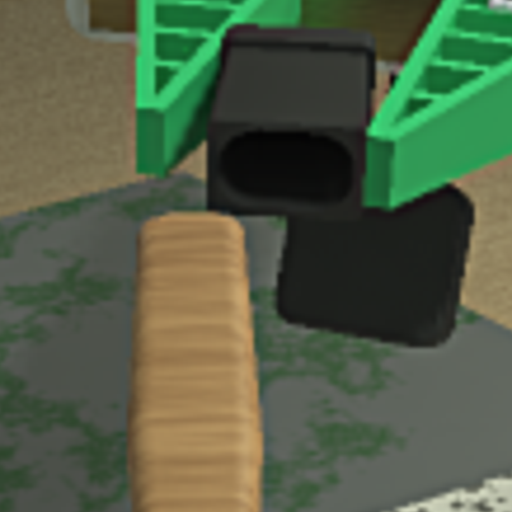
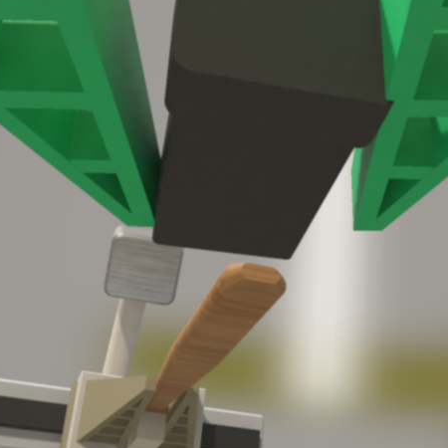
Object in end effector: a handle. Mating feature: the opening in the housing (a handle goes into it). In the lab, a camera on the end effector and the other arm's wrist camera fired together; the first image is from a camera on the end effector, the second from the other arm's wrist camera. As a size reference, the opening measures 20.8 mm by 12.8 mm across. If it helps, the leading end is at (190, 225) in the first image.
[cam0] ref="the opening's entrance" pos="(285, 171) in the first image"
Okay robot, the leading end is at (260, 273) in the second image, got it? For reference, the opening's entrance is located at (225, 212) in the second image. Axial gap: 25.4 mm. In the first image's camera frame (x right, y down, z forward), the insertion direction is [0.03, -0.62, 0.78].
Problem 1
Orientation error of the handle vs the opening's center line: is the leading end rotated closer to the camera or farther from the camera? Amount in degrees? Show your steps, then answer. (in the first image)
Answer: Leading end at (190, 225)
50 mm back along its center line: (193, 417)
If it were straight, that would be at (143, 418)
The difference has a component of 8.2 px closer to the camera
At about 7.97 px/mm, that's 8.2 / 7.97 = 1.0 mm
Its back end leans asin(1.0 / 50) = 1° that way, so its leading end points farther from the camera
Final answer: 1 deg farther
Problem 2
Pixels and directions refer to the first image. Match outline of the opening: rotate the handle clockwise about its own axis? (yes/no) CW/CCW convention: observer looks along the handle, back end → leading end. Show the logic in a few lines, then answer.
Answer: Across its leading end, its midline runs from (158, 227) to (221, 224)
Matched to the opening, that would run from (158, 226) to (221, 225)
So it's rolled about 2° counterclockwise
Final answer: yes
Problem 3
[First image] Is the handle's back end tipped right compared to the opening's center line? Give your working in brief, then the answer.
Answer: Leading end at (190, 225)
50 mm back along its center line: (193, 417)
If it were straight, that would be at (143, 418)
The difference has a component of 49.0 px right
At about 9.4 px/mm, that's 49.0 / 9.4 = 5.2 mm
Its back end leans asin(5.2 / 50) = 6° that way, so its leading end points left
Final answer: yes
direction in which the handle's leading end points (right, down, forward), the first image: [-0.07, -0.62, 0.78]
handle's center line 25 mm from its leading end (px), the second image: (227, 315)
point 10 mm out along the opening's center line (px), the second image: (215, 239)
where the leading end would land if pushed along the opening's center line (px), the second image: (291, 212)
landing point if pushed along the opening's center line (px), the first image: (207, 156)
